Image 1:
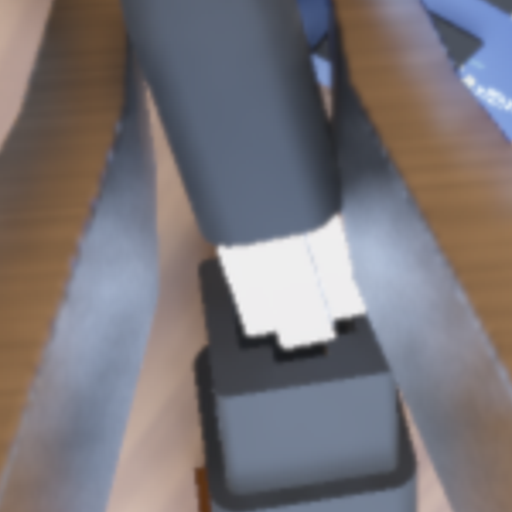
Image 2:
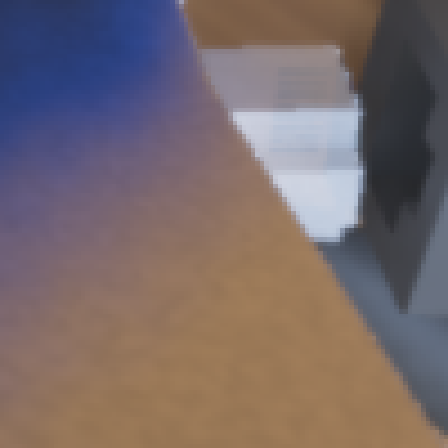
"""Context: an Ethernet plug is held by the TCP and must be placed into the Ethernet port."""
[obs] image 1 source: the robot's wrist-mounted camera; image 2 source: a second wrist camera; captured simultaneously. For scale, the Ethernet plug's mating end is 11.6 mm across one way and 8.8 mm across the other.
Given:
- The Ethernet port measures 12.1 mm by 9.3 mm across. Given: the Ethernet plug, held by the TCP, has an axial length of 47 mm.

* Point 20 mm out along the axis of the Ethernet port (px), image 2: [120, 115]
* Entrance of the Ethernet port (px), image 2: [398, 136]
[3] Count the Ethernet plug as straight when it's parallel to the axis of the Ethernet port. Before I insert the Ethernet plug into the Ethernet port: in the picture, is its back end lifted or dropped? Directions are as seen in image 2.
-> Dropped
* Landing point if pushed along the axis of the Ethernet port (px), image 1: [306, 332]
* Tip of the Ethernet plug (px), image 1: [303, 298]
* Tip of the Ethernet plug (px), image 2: [341, 142]
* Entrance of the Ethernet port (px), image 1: [292, 313]
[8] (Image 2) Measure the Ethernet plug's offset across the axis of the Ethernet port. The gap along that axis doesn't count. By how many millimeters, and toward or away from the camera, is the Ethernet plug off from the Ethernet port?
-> 2.8 mm toward the camera.
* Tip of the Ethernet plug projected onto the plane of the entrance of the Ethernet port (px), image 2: [414, 147]
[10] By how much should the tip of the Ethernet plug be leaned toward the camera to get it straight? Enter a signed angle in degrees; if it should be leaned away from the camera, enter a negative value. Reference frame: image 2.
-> -7°
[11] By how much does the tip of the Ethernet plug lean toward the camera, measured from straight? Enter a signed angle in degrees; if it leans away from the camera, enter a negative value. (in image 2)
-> 7°
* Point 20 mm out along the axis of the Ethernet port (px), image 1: [280, 173]
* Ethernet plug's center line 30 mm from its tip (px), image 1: [232, 71]
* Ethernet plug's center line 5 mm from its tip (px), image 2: [268, 144]
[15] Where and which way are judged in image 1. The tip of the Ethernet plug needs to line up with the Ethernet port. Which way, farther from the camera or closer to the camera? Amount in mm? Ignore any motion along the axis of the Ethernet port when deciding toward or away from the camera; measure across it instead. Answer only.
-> Farther, 2.5 mm
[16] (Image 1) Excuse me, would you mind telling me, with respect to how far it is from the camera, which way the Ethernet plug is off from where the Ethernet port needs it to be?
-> Too near the camera
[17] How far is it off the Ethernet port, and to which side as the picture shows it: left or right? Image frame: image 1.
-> 1.3 mm to the right
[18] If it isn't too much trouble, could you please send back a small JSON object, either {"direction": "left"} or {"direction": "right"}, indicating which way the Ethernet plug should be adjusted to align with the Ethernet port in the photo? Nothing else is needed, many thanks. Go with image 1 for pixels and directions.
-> {"direction": "left"}
